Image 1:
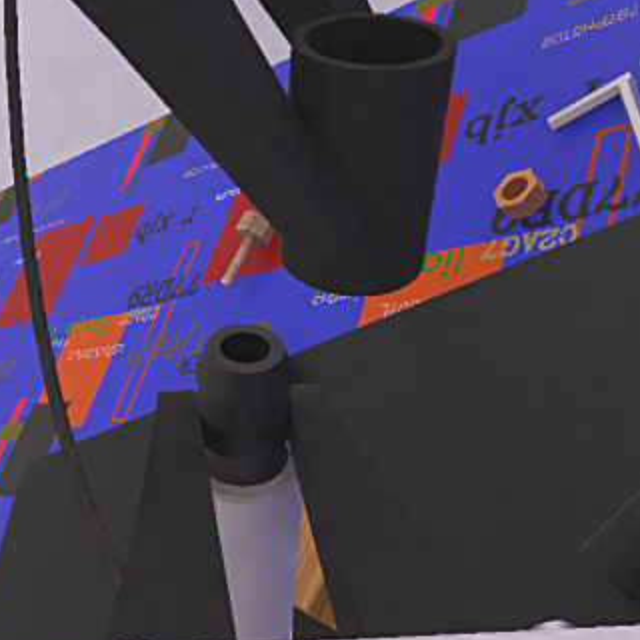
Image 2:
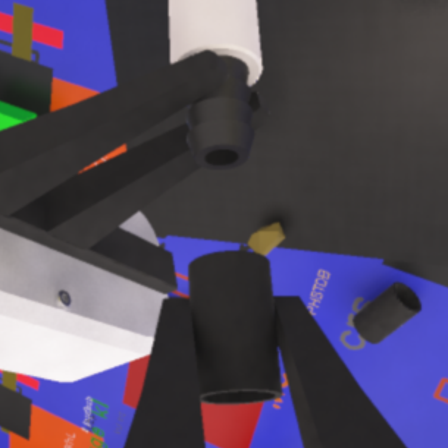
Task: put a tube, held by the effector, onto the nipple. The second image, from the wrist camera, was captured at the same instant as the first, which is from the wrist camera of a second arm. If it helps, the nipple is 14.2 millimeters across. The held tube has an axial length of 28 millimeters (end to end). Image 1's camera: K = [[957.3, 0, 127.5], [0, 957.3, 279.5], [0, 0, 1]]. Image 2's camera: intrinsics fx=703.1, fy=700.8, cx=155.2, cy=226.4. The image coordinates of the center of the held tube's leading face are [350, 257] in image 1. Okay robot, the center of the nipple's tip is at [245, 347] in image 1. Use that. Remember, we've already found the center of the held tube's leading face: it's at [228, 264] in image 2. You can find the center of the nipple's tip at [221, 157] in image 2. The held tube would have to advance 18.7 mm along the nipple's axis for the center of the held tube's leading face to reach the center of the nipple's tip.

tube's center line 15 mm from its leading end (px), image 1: [361, 148]
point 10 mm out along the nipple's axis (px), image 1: [247, 289]
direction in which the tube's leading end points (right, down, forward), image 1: [0.04, 0.83, 0.56]
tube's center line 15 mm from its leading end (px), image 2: [233, 333]
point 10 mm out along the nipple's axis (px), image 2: [224, 201]
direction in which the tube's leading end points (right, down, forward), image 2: [-0.03, -0.92, 0.39]
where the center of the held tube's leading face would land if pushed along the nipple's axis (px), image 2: [223, 185]
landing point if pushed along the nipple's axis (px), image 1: [337, 372]
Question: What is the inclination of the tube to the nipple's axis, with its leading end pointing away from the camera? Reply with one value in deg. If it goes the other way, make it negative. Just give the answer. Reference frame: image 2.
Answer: 0
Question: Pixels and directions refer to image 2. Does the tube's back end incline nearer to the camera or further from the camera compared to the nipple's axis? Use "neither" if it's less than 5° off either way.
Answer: neither
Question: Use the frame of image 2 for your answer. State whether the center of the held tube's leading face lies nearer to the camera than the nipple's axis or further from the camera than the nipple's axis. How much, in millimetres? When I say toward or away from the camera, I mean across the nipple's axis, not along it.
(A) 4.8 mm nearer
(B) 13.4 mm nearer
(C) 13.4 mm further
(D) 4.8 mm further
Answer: C
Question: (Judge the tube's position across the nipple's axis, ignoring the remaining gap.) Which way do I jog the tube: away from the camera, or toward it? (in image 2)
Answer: toward
